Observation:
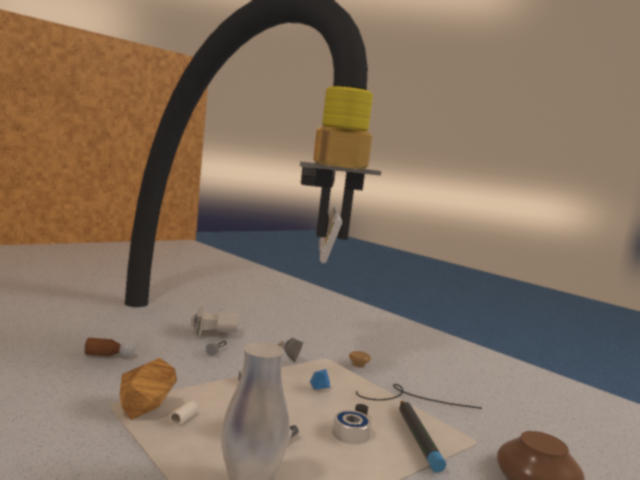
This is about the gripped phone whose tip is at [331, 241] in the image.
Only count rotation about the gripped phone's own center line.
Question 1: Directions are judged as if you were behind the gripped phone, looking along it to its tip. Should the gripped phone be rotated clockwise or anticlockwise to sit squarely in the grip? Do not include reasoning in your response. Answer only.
clockwise
